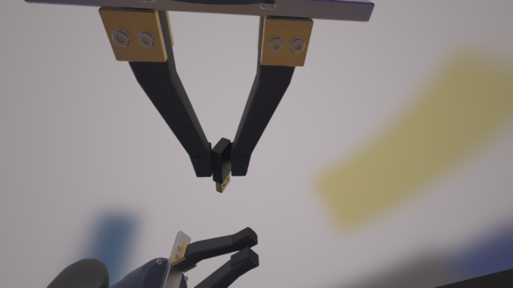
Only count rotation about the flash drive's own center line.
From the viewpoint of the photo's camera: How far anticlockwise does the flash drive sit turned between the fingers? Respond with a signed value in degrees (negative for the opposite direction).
-28

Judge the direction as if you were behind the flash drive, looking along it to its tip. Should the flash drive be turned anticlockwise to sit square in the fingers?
Yes

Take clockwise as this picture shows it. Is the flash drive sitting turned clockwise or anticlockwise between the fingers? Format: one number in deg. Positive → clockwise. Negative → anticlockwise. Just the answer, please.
28
